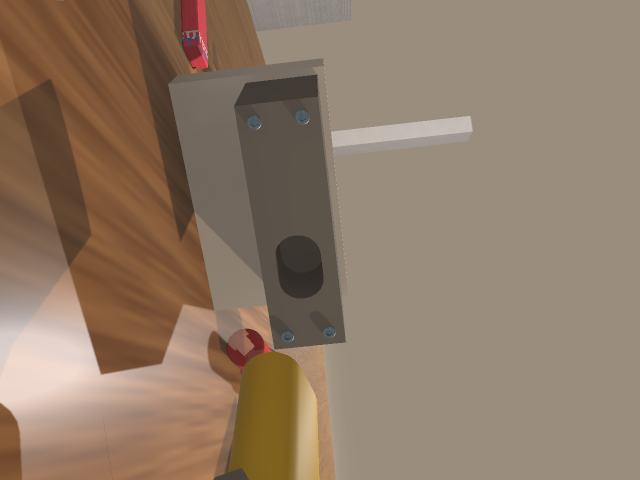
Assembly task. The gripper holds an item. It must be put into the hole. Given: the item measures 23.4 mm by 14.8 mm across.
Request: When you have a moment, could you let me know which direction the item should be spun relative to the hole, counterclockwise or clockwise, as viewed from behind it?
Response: Clockwise
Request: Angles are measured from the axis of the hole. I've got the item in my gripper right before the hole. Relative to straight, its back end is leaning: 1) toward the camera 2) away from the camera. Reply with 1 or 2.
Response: 2
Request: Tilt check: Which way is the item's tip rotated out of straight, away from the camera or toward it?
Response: The tip is rotated 2° toward the camera.
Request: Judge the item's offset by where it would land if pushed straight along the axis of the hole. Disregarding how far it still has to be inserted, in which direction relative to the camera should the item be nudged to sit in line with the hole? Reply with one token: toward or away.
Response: away
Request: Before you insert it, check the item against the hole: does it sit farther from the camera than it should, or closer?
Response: Closer
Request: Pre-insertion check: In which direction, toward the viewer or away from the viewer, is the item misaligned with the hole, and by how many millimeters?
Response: Toward the viewer, 0.8 mm
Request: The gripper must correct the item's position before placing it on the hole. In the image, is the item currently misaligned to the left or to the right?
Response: To the left
